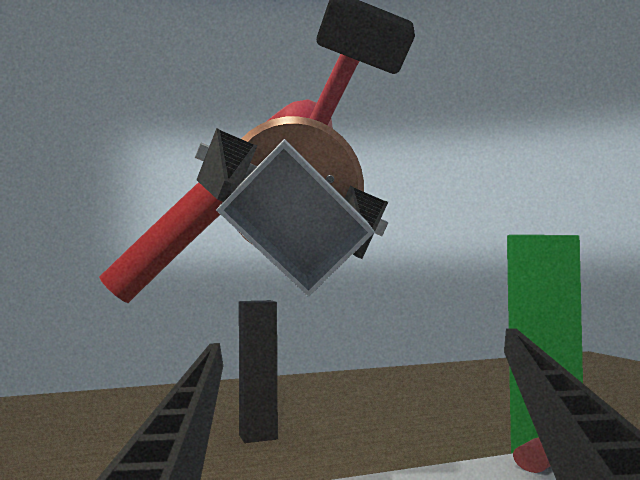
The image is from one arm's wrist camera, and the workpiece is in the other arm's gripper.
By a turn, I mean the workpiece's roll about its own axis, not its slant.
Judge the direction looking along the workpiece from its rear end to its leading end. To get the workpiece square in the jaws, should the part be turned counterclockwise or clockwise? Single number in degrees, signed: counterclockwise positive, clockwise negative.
-22
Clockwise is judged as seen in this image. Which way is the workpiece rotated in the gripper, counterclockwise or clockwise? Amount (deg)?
clockwise, 22 degrees
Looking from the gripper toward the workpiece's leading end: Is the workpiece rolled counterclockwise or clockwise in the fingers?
counterclockwise
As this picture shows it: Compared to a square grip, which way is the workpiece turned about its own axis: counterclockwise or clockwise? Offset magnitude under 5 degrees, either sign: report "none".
clockwise
